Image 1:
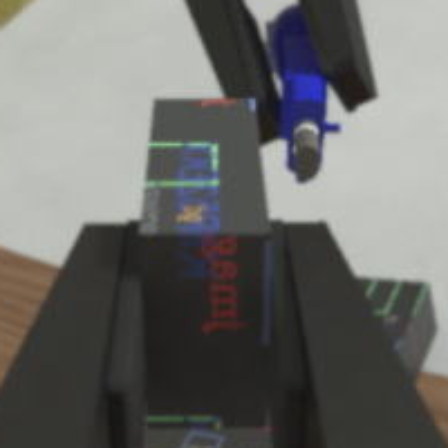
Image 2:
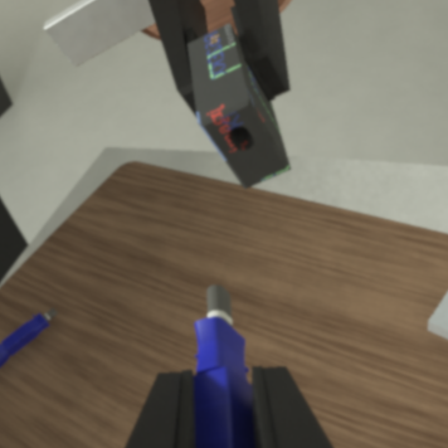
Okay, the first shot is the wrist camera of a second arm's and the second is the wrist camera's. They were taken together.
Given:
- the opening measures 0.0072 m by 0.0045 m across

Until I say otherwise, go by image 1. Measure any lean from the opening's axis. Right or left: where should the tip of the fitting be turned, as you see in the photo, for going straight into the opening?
right

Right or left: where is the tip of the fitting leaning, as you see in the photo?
left

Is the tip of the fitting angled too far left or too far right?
Too far left

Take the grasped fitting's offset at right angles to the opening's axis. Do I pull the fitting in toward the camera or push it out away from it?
Pull it in toward the camera, 15.5 mm.

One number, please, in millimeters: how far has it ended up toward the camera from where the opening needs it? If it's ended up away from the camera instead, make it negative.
-15.5 mm

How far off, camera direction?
15.5 mm too far from the camera.

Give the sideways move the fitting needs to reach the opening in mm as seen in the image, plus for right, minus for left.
-13.9 mm

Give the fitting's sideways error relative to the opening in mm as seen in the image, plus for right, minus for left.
+13.9 mm
